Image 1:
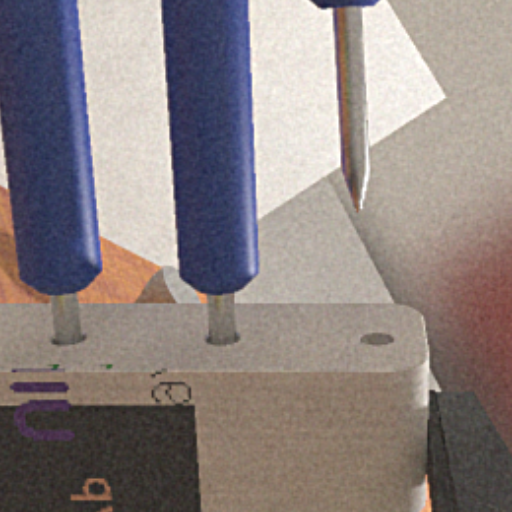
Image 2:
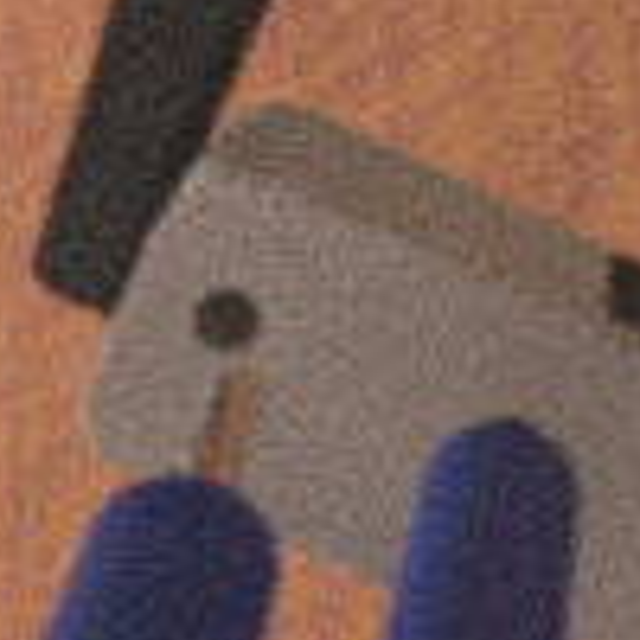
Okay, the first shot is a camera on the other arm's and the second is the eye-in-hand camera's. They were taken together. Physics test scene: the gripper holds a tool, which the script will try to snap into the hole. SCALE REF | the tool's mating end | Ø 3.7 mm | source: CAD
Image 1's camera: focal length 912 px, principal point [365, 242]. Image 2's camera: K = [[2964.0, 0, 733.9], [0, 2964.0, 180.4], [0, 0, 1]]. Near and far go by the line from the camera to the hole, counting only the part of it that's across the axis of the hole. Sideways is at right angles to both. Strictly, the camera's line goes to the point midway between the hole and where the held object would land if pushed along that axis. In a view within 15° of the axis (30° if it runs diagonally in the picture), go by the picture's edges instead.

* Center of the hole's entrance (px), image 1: [377, 337]
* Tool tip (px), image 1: [358, 212]
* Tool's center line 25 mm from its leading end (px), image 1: [347, 10]
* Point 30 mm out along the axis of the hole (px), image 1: [377, 123]
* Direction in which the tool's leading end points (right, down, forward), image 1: [0.05, 0.97, 0.22]
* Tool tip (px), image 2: [247, 362]
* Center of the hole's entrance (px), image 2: [225, 322]
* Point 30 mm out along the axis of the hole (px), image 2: [148, 472]
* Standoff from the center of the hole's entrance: 19.6 mm
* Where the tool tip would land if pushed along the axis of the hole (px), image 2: [288, 274]
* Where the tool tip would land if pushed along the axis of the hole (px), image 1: [358, 352]
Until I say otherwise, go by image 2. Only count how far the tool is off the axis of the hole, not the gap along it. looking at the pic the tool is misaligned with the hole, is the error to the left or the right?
to the right
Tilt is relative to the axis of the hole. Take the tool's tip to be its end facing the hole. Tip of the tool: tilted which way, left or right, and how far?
3° to the left
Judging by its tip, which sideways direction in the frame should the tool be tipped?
Right
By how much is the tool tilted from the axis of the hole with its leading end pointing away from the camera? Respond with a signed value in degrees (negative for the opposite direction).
-5
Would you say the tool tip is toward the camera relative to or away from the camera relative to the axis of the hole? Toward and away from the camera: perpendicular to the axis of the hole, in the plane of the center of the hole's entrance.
Toward
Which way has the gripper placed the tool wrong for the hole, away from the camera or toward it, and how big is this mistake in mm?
Toward the camera, 5.1 mm.
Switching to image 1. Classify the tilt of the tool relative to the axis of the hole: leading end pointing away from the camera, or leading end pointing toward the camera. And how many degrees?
Toward, 5 degrees
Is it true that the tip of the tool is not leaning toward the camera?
No
